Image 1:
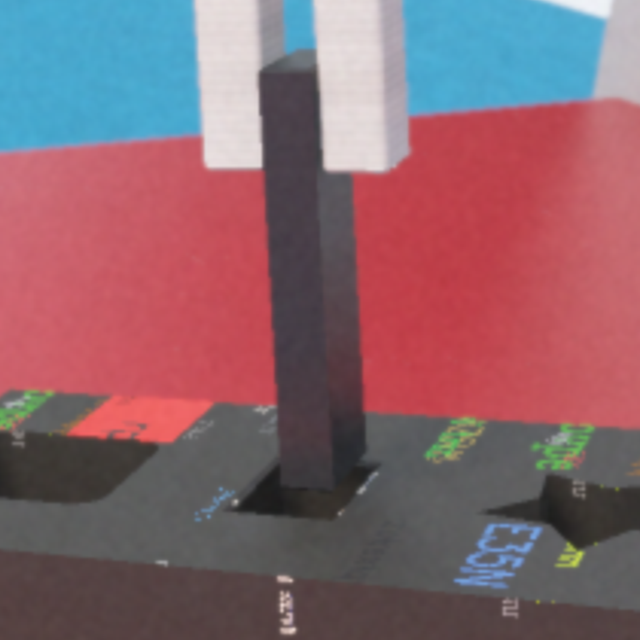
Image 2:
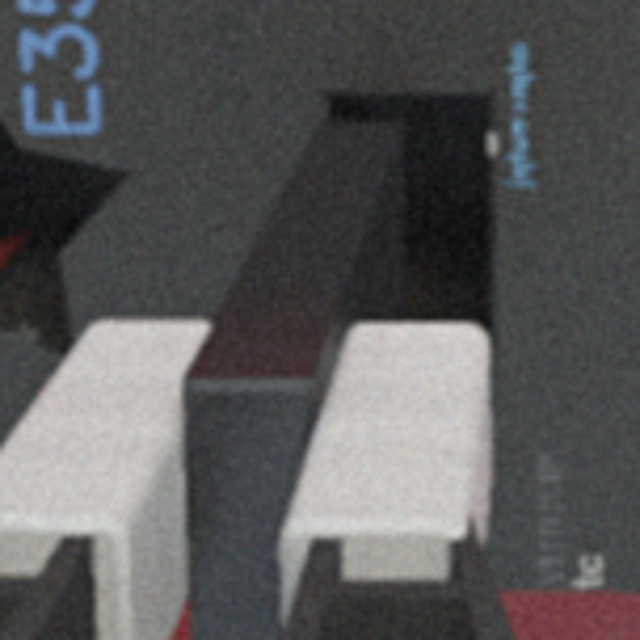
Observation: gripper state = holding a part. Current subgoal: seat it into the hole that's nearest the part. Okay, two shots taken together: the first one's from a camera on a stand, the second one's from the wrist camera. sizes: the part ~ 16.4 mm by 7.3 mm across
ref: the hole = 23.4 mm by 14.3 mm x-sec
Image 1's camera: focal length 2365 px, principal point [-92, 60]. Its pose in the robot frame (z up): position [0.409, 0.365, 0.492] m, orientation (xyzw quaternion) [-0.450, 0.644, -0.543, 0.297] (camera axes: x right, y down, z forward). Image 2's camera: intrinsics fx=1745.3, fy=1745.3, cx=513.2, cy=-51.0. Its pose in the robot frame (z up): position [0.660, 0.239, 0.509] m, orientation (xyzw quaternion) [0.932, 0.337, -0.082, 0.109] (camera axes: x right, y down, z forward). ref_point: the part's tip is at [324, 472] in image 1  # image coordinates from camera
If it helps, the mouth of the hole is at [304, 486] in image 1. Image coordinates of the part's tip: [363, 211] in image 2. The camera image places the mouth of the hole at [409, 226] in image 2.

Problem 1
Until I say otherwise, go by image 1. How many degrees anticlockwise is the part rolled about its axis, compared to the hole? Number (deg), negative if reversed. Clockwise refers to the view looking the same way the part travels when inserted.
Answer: 0

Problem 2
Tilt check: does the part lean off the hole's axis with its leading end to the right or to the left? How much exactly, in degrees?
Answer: 0°

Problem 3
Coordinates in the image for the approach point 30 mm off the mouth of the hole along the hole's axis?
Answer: [292, 275]

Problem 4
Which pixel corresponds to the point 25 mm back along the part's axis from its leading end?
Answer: [315, 294]

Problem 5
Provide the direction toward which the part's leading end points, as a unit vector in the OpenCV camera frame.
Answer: [0.08, 0.99, 0.15]

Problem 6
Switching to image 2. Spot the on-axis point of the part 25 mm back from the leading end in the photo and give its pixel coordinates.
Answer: [326, 313]

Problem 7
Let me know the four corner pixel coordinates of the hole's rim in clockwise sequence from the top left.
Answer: [327, 98], [489, 99], [490, 352], [332, 350]

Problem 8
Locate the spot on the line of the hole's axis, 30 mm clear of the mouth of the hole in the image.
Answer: [375, 354]

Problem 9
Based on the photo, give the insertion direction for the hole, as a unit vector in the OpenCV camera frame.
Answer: [0.02, -0.15, 0.99]

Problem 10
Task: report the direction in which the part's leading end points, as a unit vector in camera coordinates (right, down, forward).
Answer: [0.02, -0.15, 0.99]

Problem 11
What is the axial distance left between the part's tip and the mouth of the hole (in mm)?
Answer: 3.1

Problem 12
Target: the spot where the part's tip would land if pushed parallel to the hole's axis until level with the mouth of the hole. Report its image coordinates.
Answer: [367, 201]

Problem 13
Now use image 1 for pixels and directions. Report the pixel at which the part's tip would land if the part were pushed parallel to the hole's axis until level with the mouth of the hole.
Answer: [325, 493]
